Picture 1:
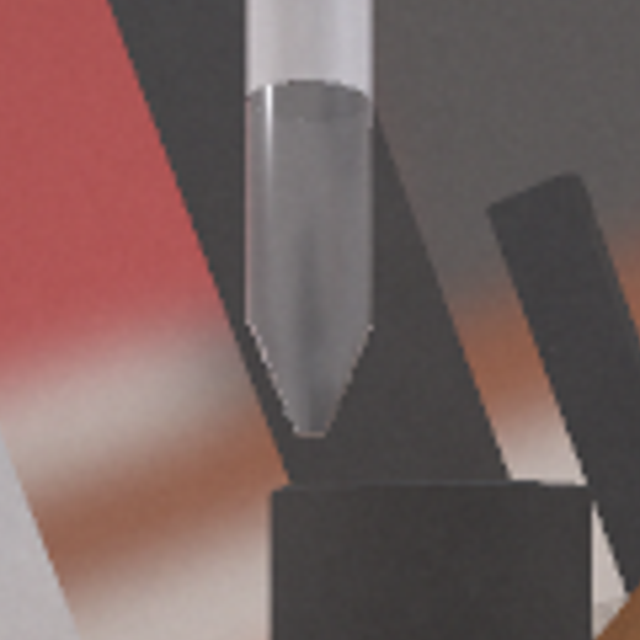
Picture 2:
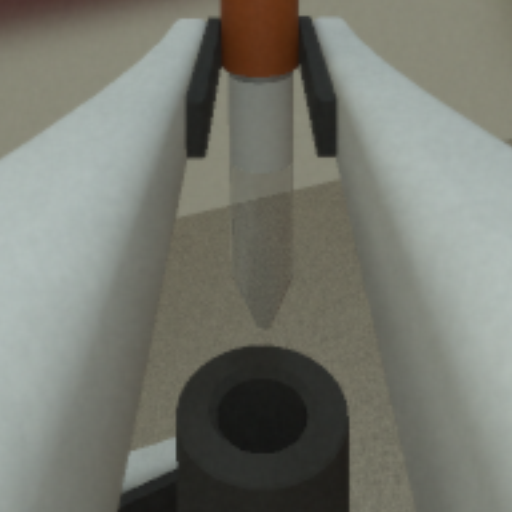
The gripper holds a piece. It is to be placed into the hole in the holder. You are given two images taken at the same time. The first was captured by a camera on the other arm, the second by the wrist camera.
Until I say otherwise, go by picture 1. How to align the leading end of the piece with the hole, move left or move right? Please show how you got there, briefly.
Tip at [311, 433], hole at [429, 489]
Gap along the axis ≈ 4.9 mm
Pushed straight in, it lands at [311, 492]
Its miss has a component of 118.7 px left
Scale that way ≈ 12.26 px/mm
Offset = 118.7 / 12.26 = 9.7 mm
Answer: Right
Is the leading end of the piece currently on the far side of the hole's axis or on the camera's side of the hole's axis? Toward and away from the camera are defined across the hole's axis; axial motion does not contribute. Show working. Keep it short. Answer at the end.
Picture 1: tip at [311, 433], hole at [429, 489]
Picture 2: tip at [263, 324], hole at [261, 406]
Let g be the gap along the axis, d the offset away from picture 1's camera, and s the offset to the right in picture 1
s ≈ -9.7 mm
In picture 1 it looks 4.7 mm out along the axis: 1.0 g - 0.05 d = 4.7
In picture 2 it looks 0.5 mm across the axis (right is positive): 0.92 d + 0.4 s = 0.5
Solving: g = 4.9 mm, d = 4.8 mm
Answer: Far side
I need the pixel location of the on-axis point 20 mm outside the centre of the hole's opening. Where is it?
[427, 242]
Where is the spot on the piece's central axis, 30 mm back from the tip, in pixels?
[309, 81]
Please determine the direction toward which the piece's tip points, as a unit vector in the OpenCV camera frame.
[0.01, 1.00, -0.06]
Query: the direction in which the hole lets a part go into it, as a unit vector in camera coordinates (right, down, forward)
[0.01, 1.00, -0.06]
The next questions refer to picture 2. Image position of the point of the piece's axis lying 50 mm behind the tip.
[259, 24]
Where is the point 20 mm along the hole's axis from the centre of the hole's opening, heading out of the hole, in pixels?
[260, 278]
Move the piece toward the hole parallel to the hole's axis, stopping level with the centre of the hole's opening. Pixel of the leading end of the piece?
[264, 352]
